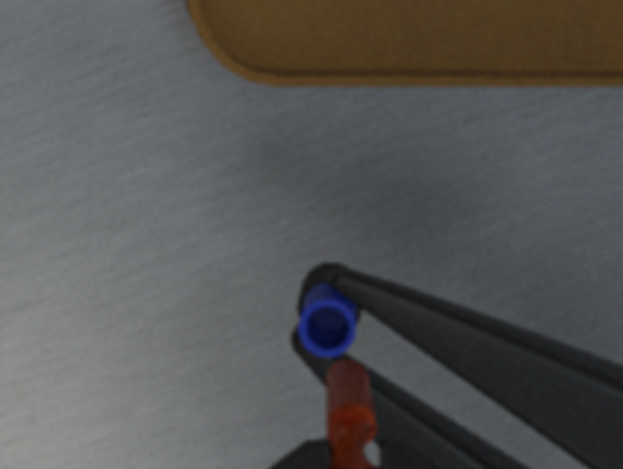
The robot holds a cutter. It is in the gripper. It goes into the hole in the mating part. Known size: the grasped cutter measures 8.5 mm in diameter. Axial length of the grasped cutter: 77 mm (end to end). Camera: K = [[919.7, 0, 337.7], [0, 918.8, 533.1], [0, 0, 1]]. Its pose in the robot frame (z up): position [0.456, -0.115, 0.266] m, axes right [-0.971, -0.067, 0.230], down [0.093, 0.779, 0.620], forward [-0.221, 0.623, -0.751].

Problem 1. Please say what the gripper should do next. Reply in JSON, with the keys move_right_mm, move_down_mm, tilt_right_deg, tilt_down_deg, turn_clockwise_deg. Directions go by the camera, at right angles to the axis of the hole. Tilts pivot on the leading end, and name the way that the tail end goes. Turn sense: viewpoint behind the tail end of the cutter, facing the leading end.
{"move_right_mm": -4.6, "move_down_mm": -4.8, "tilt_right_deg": -1, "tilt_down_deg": 2, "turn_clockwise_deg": 0}

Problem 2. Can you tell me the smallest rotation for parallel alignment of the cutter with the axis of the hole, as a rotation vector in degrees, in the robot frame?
[-2, 1, 1]

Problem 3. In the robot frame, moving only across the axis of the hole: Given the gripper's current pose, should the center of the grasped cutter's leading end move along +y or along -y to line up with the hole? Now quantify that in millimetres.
4.3 mm -y

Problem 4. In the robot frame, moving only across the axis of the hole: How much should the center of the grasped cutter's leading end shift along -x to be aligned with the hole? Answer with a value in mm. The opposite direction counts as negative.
-4.5

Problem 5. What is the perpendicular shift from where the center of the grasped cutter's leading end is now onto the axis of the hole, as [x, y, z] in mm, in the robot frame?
[4.5, -4.3, -2.2]

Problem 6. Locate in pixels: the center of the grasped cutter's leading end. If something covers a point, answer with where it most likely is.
(347, 378)

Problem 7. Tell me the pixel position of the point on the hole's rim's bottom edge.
(327, 349)

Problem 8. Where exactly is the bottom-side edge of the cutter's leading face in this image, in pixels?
(347, 394)

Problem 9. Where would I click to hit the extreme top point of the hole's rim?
(327, 307)

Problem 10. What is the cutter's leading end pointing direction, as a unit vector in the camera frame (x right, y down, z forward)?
[-0.01, -0.40, 0.92]

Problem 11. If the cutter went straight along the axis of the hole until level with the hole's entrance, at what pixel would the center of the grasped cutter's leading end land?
(347, 349)

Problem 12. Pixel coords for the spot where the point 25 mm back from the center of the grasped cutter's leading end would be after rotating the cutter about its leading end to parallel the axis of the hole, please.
(346, 417)
